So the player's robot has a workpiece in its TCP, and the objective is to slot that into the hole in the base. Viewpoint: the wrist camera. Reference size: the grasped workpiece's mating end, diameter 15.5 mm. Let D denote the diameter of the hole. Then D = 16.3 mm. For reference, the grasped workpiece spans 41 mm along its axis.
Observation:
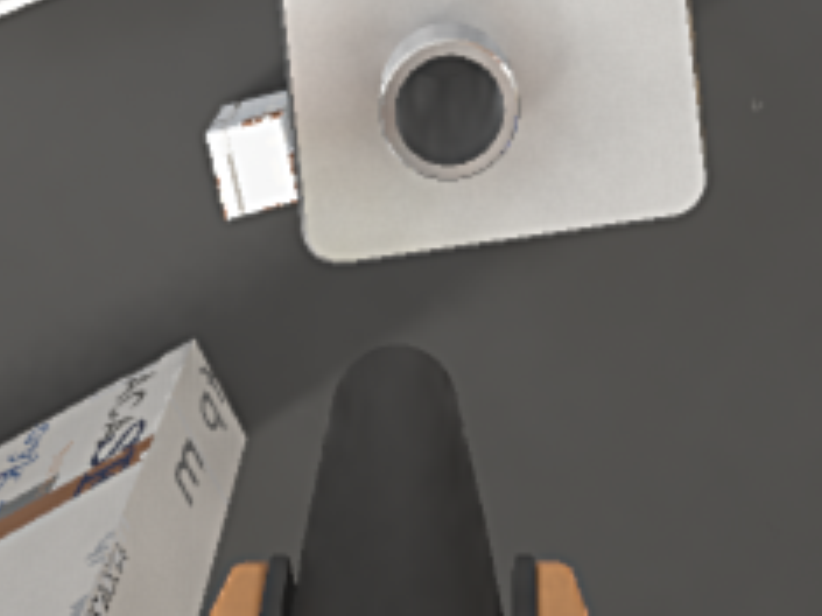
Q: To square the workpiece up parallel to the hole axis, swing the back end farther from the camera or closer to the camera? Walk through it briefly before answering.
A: If it were straight, the workpiece would be seen about 34° from end-on
It's seen about 28° from end-on
Its back end leans 34 - 28 = 6° closer to the camera, so its tip points farther from the camera
Answer: farther
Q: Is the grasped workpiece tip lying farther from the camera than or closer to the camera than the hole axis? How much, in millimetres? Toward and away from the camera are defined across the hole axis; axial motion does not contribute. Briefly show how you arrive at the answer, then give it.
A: Tip at (394, 412), hole at (449, 110)
Gap along the axis ≈ 38.5 mm
Pushed straight in, it lands at (401, 235)
Its miss has a component of 123.1 px farther from the camera
Scale that way ≈ 6.85 px/mm
Offset = 123.1 / 6.85 = 18.0 mm
Answer: 18.0 mm farther
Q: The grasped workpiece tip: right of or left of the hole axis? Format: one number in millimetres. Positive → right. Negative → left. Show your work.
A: Tip at (394, 412), hole at (449, 110)
Gap along the axis ≈ 38.5 mm
Pushed straight in, it lands at (401, 235)
Its miss has a component of 50.7 px left
Scale that way ≈ 6.82 px/mm
Offset = 50.7 / 6.82 = 7.4 mm
Answer: -7.4
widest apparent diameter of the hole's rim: 112 px
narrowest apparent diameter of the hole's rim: 108 px
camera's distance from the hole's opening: 14.4 cm
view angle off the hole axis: 19°
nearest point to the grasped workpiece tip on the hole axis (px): (461, 235)
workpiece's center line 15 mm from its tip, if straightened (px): (389, 526)
